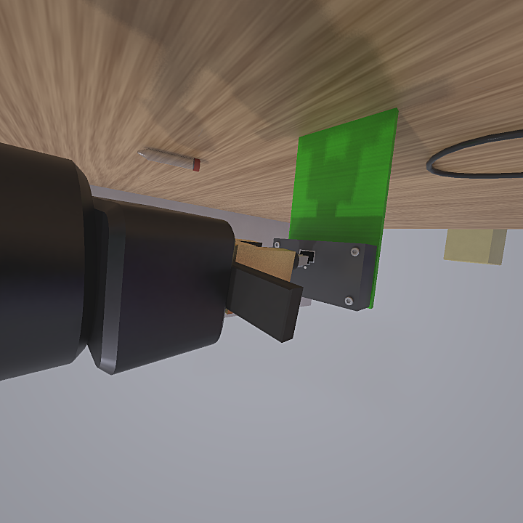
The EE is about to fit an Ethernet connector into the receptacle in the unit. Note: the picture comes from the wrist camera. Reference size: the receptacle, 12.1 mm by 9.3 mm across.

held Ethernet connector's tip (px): (301, 258)
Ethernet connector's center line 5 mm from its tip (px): (297, 259)
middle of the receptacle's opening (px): (306, 256)

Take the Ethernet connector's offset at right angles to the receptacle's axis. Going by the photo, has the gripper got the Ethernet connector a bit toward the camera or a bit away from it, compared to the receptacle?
A bit away from the camera, 2.2 mm.
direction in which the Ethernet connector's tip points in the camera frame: [0.68, -0.04, 0.73]
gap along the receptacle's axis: 3.6 mm

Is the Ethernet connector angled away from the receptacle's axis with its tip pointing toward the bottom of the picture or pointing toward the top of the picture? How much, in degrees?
up, 3 degrees
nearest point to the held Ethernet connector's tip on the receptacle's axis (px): (303, 255)
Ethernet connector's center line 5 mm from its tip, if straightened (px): (297, 258)
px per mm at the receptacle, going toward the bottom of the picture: 1.3
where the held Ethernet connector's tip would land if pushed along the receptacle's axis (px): (303, 258)
